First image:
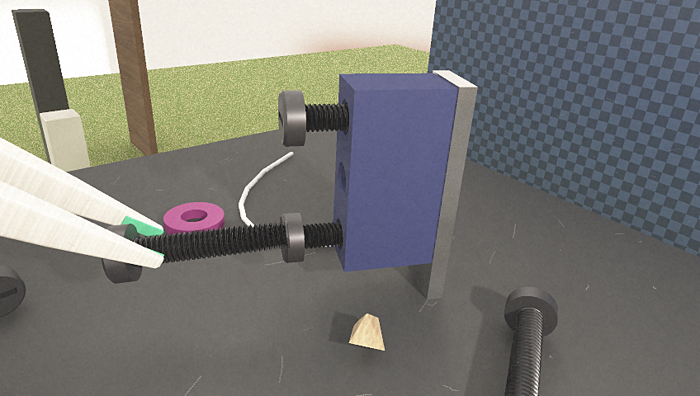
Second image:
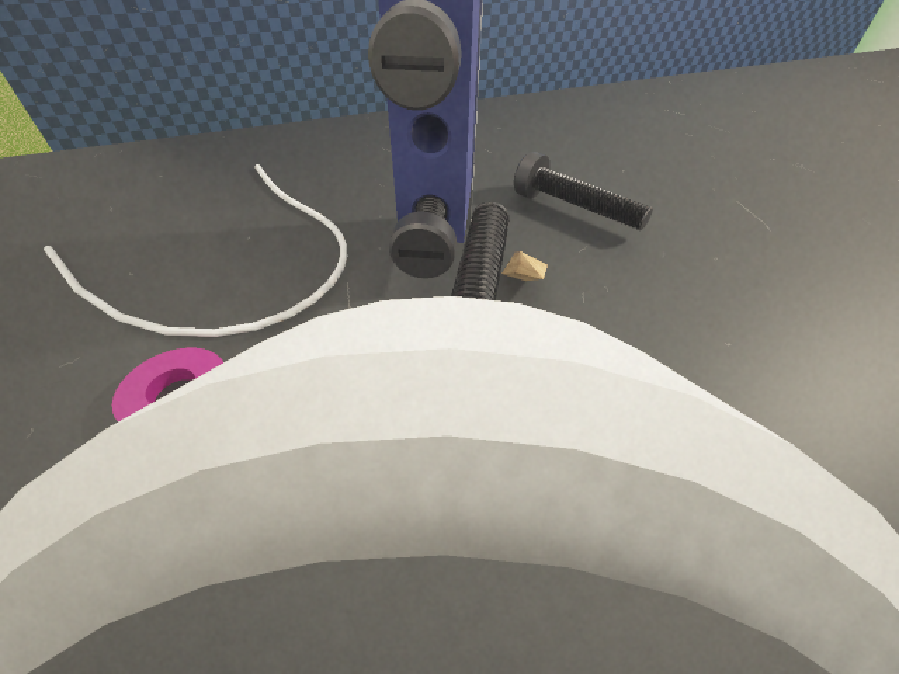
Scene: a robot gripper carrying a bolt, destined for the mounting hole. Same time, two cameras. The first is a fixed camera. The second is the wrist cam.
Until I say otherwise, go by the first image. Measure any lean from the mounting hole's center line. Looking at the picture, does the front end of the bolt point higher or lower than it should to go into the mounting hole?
higher

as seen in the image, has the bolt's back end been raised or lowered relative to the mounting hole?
it's been lowered.

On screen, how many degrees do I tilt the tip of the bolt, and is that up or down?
2°, down

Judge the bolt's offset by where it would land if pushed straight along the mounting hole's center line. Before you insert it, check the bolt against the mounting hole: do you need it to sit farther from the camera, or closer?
Farther

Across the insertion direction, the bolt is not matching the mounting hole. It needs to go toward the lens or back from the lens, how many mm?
Back from the lens, 23.1 mm.

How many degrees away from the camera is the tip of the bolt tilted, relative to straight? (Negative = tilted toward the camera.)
-8°

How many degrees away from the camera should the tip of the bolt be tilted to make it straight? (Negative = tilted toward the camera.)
8°

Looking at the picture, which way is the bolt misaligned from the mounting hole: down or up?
Down
